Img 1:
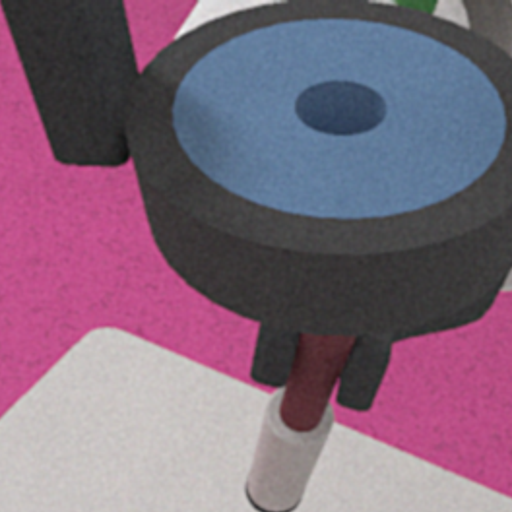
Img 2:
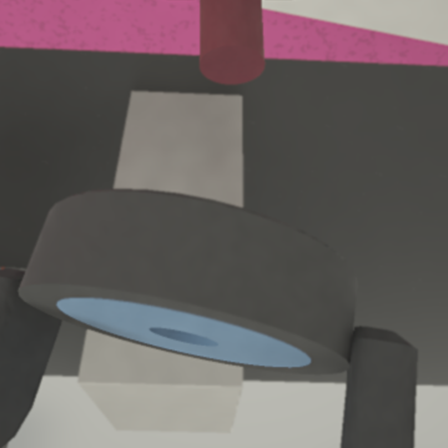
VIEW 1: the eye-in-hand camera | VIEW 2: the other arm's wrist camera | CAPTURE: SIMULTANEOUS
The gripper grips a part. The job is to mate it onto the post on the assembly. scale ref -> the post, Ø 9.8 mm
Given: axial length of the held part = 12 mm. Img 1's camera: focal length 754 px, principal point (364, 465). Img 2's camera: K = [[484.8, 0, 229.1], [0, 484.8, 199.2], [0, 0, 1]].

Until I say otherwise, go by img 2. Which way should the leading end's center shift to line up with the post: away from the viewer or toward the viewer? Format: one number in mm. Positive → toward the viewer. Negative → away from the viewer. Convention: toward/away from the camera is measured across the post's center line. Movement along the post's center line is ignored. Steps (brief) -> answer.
Img 2: leading end at (202, 258), post at (232, 66)
Img 1: leading end at (339, 198), post at (349, 272)
Let g be the gap along the axis, d the offset away from img 2's camera, and s the offset to the right in img 2
s ≈ -4.8 mm
In img 2 it looks 28.6 mm out along the axis: 0.82 g + 0.57 d + 0.02 s = 28.6
In img 1 it looks 7.9 mm out along the axis: 0.65 g - 0.76 d + 0.04 s = 7.9
Solving: g = 26.6 mm, d = 12.1 mm
Final answer: 12.1

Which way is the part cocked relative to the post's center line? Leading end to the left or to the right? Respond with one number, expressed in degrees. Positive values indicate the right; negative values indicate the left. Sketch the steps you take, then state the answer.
Leading end at (202, 258)
10 mm back along its center line: (187, 322)
If it were straight, that would be at (202, 324)
The difference has a component of 14.7 px to the left
At about 6.8 px/mm, that's 14.7 / 6.8 = 2.2 mm
Its tail end leans asin(2.2 / 10) = 13° that way, so its leading end points to the right
Final answer: 13

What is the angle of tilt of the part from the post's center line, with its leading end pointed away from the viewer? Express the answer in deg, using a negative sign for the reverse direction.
5

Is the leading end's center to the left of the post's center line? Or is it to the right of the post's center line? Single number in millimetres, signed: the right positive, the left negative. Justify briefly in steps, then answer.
Leading end at (202, 258), post at (232, 66)
Gap along the axis ≈ 26.6 mm
Pushed straight on, it lands at (202, 107)
Its miss has a component of 29.5 px to the left
Scale that way ≈ 6.19 px/mm
Offset = 29.5 / 6.19 = 4.8 mm
Final answer: -4.8
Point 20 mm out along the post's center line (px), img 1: (380, 182)
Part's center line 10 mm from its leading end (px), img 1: (340, 125)
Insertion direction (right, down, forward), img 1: [-0.24, 0.40, 0.88]
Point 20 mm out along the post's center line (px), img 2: (234, 190)
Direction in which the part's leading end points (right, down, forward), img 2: [0.20, -0.89, 0.42]
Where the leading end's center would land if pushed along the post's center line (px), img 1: (304, 321)

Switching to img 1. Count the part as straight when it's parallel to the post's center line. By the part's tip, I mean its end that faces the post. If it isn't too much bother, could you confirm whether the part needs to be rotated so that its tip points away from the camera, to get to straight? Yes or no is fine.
Yes

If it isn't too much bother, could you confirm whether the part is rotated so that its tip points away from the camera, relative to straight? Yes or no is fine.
No

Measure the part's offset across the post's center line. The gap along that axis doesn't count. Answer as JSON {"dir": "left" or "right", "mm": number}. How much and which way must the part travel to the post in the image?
{"dir": "right", "mm": 4.5}

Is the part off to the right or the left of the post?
It's off to the left.
